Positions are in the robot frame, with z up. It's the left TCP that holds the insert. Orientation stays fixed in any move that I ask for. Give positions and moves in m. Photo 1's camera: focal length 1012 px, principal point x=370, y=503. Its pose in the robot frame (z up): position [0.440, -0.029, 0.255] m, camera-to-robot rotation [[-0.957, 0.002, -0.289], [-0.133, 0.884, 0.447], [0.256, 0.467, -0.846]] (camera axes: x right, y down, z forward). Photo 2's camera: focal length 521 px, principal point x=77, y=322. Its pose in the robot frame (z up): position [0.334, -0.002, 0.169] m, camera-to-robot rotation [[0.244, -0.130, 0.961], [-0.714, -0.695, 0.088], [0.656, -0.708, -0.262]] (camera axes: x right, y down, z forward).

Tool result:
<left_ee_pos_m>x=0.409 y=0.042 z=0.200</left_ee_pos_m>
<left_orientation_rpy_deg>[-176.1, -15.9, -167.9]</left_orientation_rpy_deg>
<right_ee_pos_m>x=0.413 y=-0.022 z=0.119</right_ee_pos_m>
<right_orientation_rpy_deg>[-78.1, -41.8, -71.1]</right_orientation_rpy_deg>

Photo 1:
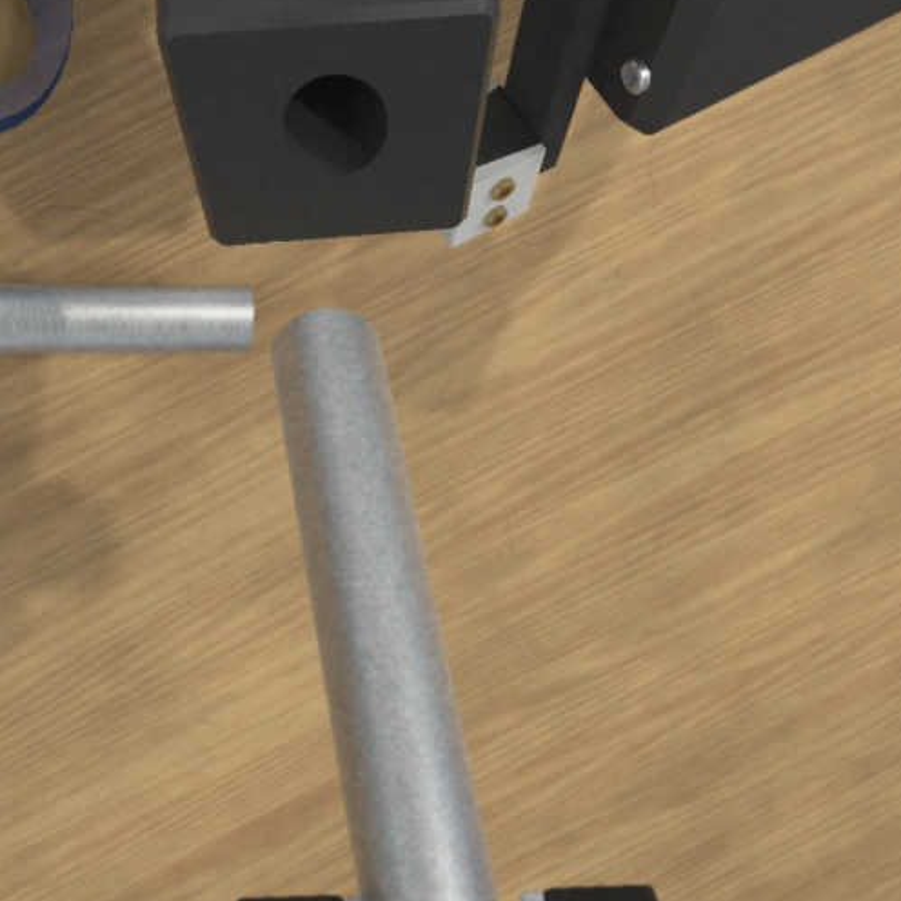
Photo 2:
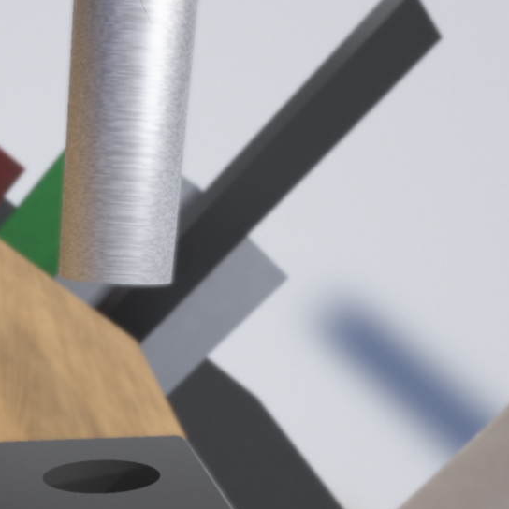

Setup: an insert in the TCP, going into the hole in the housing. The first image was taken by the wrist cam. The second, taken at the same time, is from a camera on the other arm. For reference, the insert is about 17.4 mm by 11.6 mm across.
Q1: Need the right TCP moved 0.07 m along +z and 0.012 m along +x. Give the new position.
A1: x=0.425 y=-0.022 z=0.189
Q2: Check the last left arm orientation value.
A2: [-176.1, -15.9, -167.9]
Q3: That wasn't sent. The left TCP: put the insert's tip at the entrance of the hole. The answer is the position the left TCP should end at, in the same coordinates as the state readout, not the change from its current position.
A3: x=0.405 y=0.022 z=0.177
